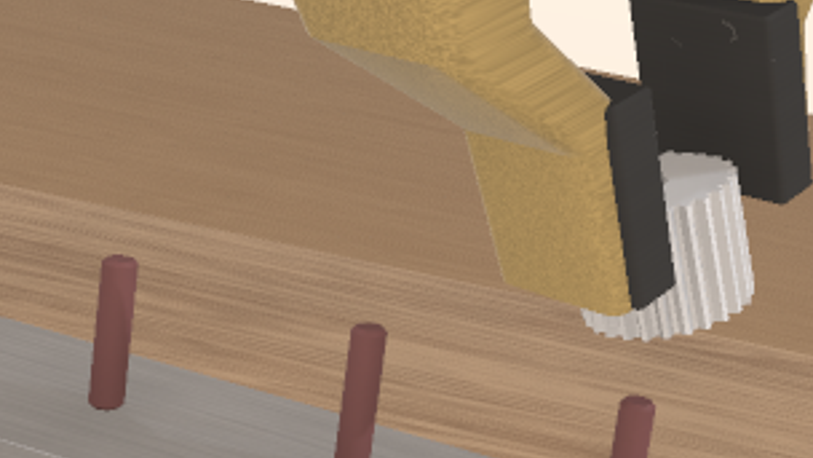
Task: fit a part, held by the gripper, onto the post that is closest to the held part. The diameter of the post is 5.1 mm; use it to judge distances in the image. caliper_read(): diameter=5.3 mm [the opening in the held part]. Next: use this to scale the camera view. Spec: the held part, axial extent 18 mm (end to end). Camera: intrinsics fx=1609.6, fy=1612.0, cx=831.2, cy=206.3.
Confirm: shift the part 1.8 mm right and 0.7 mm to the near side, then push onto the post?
Not yet. That move goes the wrong way. Tilt the part's back end 18 degrees right and 9 degrees to the far side, pivoting on its leading end. Move the part 1.8 mm left and 0.7 mm to the near side. Then guide it straight on.
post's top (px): x=638, y=400
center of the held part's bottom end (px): x=668, y=301
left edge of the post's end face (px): x=625, y=398
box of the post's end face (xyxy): [625, 395, 652, 405]
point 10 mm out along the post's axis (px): x=650, y=332
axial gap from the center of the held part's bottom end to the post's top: 14.6 mm
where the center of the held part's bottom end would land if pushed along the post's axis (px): x=651, y=400
